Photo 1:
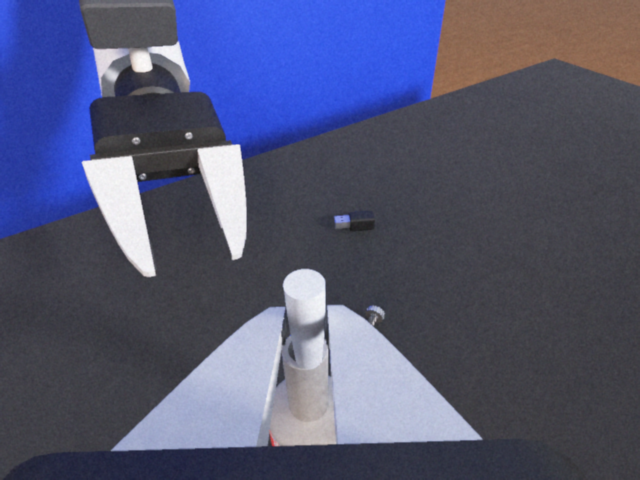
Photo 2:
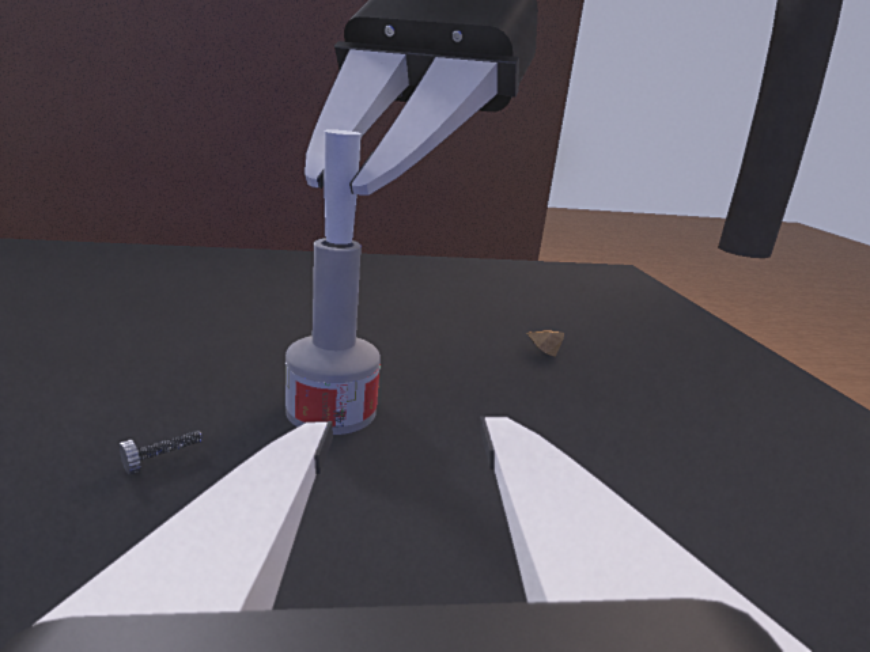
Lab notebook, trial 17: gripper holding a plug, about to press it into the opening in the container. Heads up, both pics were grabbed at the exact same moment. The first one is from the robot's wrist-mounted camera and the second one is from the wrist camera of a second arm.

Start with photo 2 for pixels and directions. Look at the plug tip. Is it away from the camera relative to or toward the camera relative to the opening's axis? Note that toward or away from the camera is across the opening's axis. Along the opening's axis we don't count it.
Away

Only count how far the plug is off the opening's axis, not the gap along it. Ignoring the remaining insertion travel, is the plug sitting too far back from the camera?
Yes.

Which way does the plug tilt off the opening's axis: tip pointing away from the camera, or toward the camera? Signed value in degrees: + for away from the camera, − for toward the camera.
0

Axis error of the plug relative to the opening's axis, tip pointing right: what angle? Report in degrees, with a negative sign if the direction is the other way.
0

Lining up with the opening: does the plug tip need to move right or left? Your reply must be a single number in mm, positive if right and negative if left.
0
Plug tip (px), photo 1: [308, 357]
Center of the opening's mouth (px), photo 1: [304, 349]
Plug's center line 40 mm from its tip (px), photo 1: [304, 289]
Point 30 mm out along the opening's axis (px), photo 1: [301, 300]
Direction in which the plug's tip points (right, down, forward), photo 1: [0.02, 0.75, 0.66]
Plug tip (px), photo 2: [339, 240]
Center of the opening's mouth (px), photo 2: [337, 243]
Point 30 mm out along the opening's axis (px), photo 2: [340, 168]
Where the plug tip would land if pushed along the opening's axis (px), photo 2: [339, 240]
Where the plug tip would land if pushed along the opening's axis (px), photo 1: [308, 357]
